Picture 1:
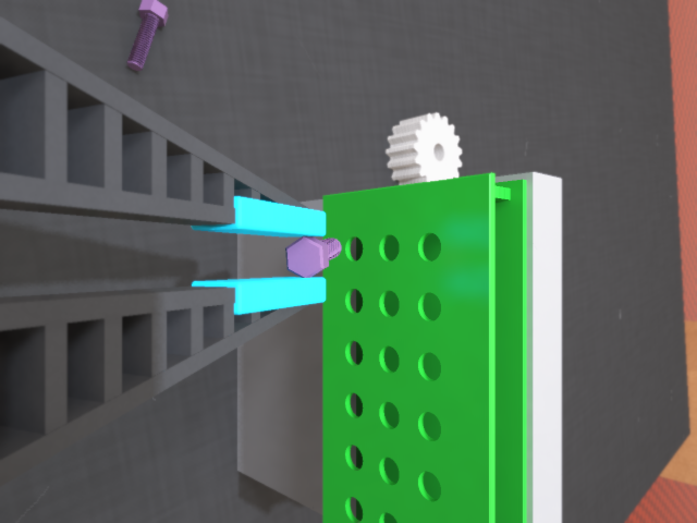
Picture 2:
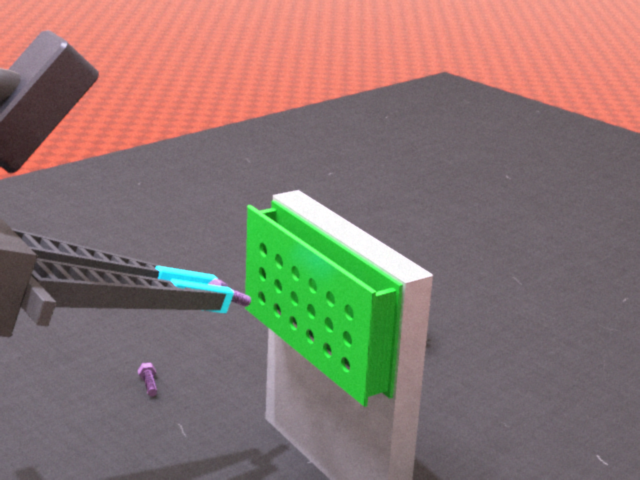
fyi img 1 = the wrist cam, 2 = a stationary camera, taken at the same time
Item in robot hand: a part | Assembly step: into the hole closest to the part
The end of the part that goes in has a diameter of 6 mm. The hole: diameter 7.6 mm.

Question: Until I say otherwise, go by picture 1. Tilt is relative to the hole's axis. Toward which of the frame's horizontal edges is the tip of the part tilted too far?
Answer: Toward the top edge

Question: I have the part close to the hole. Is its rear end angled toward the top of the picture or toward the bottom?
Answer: Bottom

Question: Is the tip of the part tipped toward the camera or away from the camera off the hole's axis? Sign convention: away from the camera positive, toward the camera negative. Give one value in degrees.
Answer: +34

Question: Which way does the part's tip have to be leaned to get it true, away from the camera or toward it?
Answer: Toward

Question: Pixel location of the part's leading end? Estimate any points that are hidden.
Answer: [331, 247]

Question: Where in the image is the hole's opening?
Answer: [354, 249]

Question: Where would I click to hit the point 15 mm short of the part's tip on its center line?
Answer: [317, 253]

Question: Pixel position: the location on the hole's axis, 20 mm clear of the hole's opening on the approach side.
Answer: [301, 247]

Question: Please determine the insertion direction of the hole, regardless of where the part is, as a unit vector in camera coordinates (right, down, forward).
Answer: [0.73, 0.00, 0.69]

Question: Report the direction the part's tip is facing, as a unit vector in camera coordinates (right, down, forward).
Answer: [0.22, -0.12, 0.97]

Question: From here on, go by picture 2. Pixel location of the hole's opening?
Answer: [261, 297]

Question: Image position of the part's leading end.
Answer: [247, 301]

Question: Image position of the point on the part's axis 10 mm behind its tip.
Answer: [234, 296]

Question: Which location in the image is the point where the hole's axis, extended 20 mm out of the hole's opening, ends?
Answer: [228, 306]

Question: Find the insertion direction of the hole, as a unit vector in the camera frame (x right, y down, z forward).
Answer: [0.83, -0.19, 0.52]

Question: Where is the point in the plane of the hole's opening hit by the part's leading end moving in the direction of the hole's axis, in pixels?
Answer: [261, 297]

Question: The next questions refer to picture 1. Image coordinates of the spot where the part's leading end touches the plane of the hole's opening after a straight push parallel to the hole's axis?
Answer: [353, 248]
